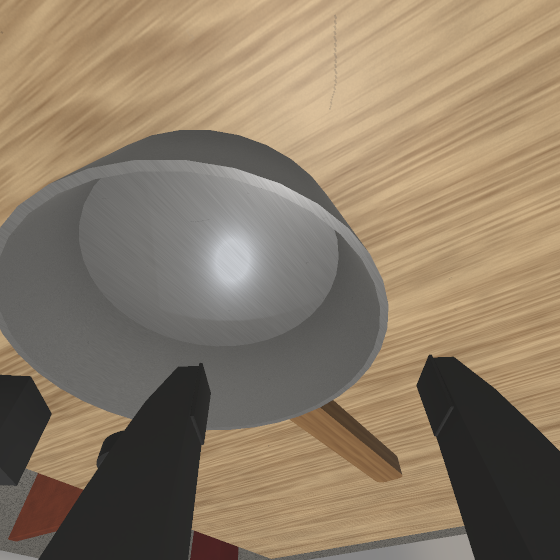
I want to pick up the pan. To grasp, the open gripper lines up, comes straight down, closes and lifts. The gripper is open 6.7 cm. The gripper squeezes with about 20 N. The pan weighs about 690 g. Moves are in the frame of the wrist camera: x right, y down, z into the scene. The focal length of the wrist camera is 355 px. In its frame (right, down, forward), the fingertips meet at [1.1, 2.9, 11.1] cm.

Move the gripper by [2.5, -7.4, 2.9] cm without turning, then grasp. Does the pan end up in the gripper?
No.

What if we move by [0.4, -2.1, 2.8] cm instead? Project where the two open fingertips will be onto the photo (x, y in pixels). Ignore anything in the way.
[232, 303] and [403, 297]

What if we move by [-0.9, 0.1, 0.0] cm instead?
[177, 382] and [391, 375]
